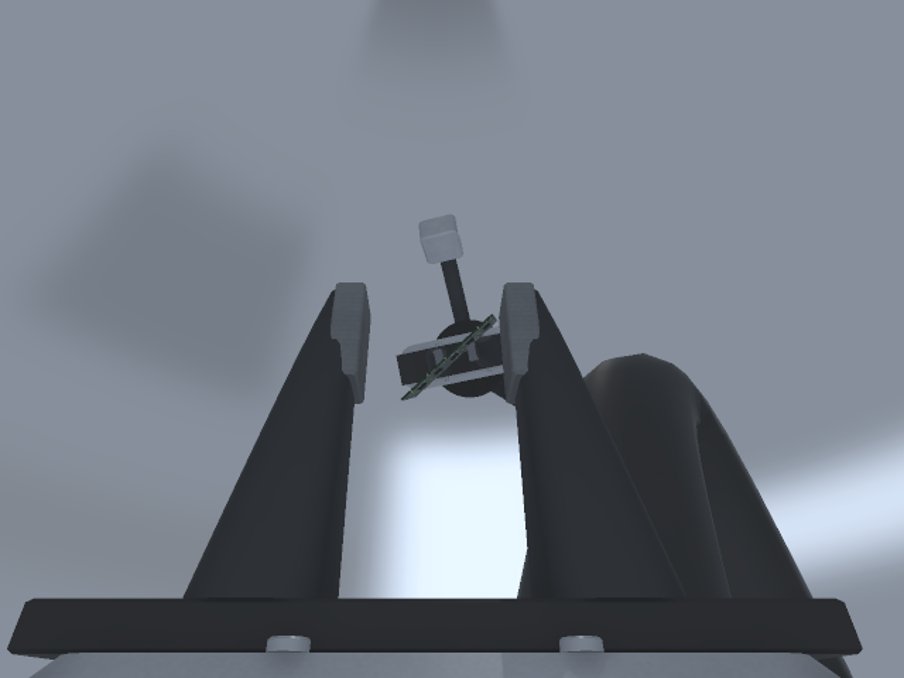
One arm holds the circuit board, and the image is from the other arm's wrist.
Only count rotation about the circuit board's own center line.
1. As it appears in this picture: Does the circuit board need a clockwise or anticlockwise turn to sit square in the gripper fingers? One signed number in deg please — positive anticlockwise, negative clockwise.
-31
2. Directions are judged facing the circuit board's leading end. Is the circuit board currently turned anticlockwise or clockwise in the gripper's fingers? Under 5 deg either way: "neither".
anticlockwise
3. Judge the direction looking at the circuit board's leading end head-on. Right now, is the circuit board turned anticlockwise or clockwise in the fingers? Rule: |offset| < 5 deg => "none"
anticlockwise
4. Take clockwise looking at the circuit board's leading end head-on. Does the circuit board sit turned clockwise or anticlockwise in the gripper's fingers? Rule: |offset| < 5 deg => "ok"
anticlockwise
